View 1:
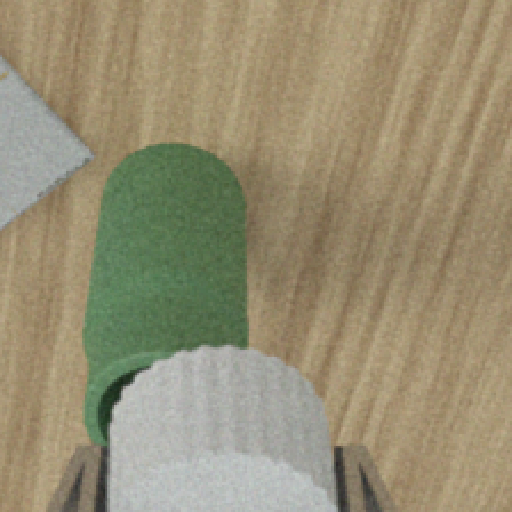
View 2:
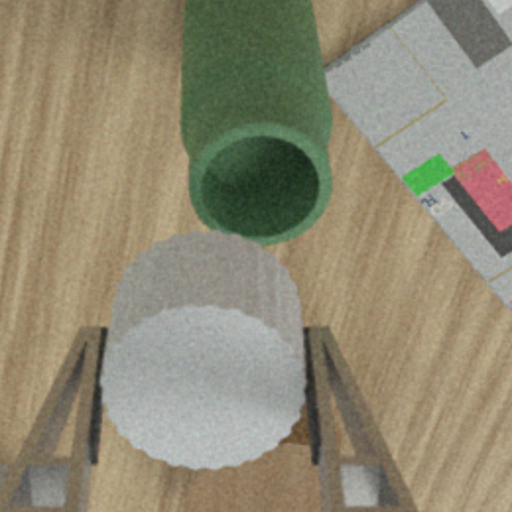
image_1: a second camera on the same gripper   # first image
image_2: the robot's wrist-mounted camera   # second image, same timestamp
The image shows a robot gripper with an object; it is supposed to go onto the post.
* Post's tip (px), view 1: (161, 418)
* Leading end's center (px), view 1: (219, 431)
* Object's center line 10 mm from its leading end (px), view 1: (221, 488)
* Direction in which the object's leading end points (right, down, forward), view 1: [-0.03, -0.64, 0.76]
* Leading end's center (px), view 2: (207, 311)
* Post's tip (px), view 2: (260, 188)
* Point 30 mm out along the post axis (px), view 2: (269, 313)
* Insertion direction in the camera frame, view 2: [0.00, -0.59, 0.81]
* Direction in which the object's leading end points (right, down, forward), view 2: [0.03, -0.54, 0.84]
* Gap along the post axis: 16.3 mm
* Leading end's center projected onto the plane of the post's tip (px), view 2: (206, 246)
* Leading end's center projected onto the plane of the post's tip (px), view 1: (219, 355)

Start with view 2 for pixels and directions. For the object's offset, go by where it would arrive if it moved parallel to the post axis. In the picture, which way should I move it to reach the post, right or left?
right

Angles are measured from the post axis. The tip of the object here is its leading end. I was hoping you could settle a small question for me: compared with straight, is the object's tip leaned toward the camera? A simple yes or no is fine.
No

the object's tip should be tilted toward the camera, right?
yes

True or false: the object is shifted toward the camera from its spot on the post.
False

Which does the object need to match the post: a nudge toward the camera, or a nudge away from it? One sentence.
It needs a nudge toward the camera.
